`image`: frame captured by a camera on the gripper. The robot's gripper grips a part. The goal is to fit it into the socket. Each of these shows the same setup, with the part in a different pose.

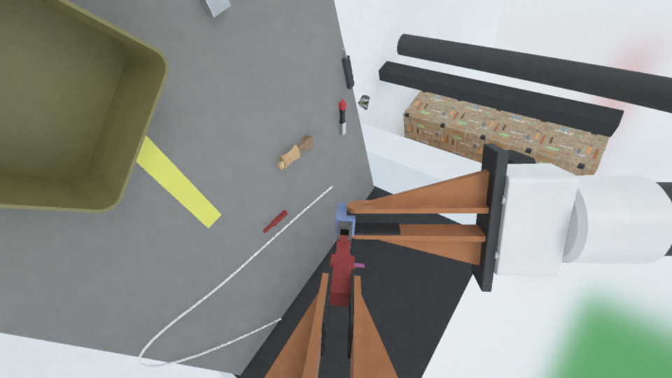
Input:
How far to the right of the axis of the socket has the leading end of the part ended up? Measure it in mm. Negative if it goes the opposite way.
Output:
0.0

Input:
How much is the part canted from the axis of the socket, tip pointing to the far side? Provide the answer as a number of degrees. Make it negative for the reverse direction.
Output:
0
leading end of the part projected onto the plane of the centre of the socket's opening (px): (344, 233)
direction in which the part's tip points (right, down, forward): [0.06, -0.34, 0.94]
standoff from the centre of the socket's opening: 6.1 mm

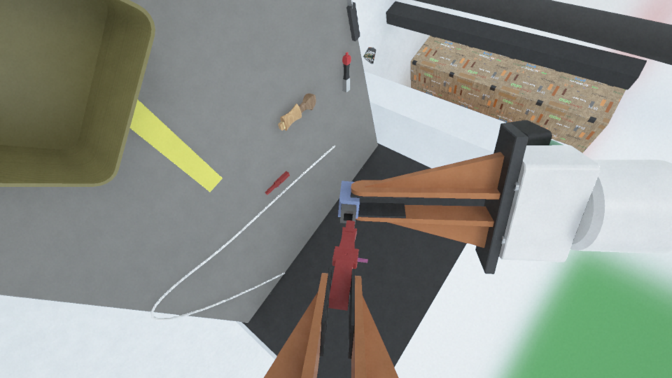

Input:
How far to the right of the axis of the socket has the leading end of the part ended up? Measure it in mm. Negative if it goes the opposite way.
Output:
1.6

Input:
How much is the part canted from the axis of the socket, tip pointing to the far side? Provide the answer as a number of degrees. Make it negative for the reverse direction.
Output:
-6
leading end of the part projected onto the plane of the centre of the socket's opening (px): (351, 217)
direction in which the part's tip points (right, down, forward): [0.14, -0.56, 0.82]
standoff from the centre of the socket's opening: 5.6 mm

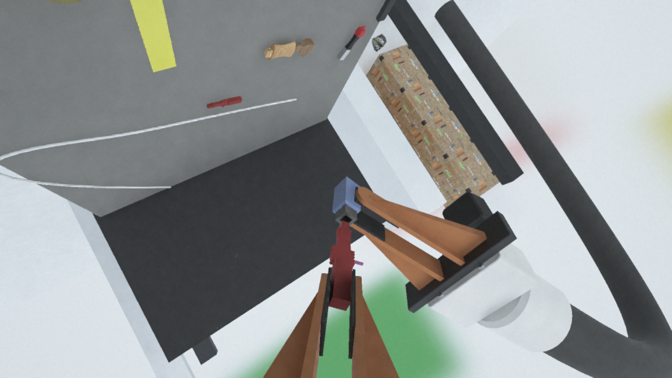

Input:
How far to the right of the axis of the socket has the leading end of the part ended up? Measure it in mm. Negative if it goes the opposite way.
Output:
-0.9

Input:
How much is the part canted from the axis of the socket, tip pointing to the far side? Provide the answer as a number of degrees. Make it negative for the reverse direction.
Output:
1
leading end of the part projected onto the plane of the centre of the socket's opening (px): (344, 221)
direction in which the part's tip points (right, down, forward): [0.06, -0.55, 0.84]
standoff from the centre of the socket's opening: 2.2 mm

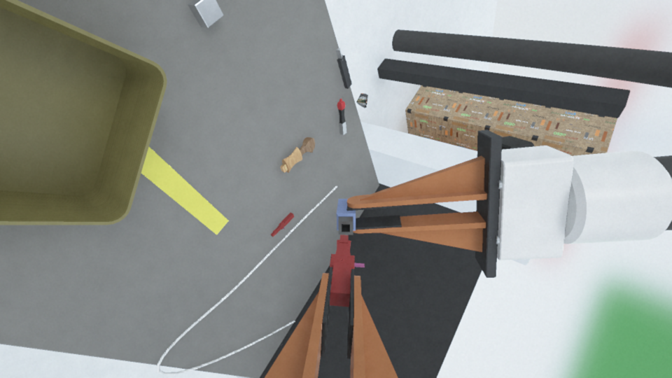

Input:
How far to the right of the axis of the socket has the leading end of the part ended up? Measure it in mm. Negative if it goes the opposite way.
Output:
-0.5

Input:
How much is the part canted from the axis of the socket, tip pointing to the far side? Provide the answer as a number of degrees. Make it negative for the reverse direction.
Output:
0
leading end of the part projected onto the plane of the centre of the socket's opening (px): (344, 229)
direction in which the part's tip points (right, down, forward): [0.06, -0.34, 0.94]
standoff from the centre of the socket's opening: 9.9 mm

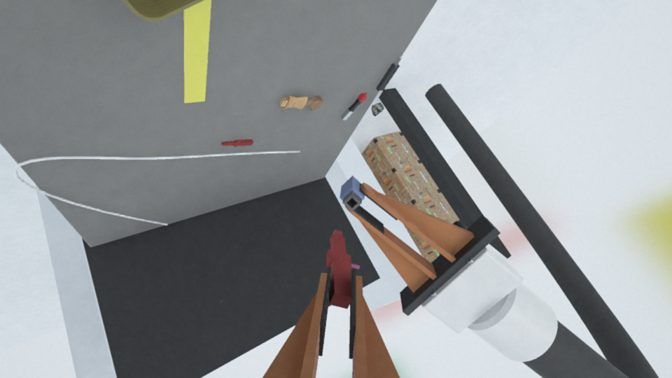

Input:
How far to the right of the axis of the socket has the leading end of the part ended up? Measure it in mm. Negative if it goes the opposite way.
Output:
-7.4

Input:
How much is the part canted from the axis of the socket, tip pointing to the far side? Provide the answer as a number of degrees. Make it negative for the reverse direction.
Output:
-4
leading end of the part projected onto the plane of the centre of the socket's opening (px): (339, 213)
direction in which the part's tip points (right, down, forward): [-0.03, -0.41, 0.91]
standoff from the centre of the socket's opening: 27.1 mm

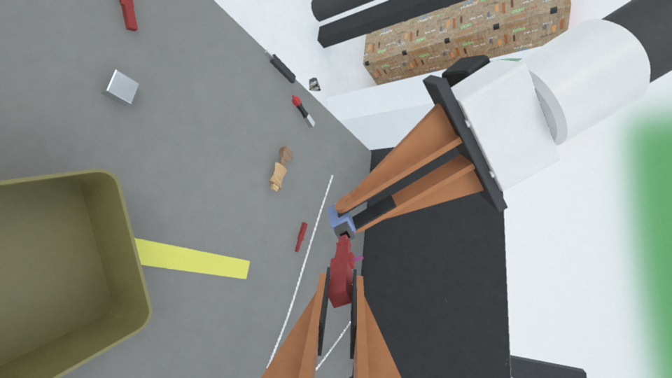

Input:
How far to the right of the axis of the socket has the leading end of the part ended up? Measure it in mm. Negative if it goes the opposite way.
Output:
-0.7

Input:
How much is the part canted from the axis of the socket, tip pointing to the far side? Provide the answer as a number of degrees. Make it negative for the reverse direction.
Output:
5
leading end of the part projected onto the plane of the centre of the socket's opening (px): (343, 234)
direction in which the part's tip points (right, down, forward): [0.06, -0.34, 0.94]
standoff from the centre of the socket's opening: 3.8 mm
